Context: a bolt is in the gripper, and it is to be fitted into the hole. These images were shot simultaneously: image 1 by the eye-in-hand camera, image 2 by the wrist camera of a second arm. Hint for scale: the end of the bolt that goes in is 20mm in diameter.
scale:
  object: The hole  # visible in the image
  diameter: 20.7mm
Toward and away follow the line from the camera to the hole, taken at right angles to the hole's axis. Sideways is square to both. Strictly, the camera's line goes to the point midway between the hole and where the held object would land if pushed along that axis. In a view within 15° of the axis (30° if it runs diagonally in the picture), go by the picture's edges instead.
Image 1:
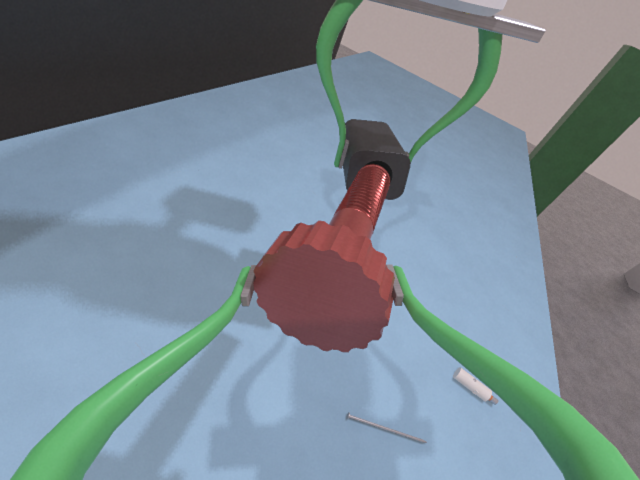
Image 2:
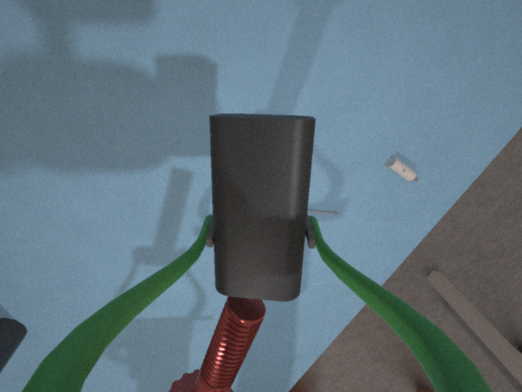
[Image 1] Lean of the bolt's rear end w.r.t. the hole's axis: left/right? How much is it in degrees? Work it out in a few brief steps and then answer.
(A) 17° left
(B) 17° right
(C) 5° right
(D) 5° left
Tip at (373, 180)
50 mm back along its center line: (352, 224)
If it were straight, that would be at (387, 225)
The difference has a component of 32.6 px left
At about 2.24 px/mm, that's 32.6 / 2.24 = 14.6 mm
Its rear end leans asin(14.6 / 50) = 17° that way, so its tip points right
Answer: A

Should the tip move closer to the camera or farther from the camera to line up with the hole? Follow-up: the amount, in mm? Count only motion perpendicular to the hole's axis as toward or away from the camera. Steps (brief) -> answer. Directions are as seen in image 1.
Image 1: tip at (373, 180), hole at (375, 176)
Image 2: tip at (246, 304), hole at (256, 275)
Let g be the gap along the axis, d the offset away from image 1's camera, and s the offset to the right in image 1
s ≈ -2.0 mm
In image 1 it looks 1.3 mm out along the axis: 0.42 g + 0.91 d + 0.01 s = 1.3
In image 2 it looks 13.1 mm out along the axis: 0.81 g - 0.48 d + 0.32 s = 13.1
Solving: g = 14.0 mm, d = -5.0 mm
Answer: 5.0 mm farther

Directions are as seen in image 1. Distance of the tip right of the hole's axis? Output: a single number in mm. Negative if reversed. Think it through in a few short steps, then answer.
Tip at (373, 180), hole at (375, 176)
Gap along the axis ≈ 13.9 mm
Pushed straight in, it lands at (370, 170)
Its miss has a component of 3.3 px left
Scale that way ≈ 1.67 px/mm
Offset = 3.3 / 1.67 = 2.0 mm
Answer: -2.0
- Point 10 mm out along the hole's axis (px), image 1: (377, 183)
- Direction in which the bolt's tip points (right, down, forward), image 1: [0.31, -0.54, 0.78]
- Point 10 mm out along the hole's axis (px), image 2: (256, 293)
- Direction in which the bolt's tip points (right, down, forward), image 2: [0.32, -0.87, -0.38]
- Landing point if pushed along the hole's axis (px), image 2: (247, 279)

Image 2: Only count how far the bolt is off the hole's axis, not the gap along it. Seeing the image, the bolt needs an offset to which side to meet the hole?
The right

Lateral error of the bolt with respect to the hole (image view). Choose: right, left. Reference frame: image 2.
Left
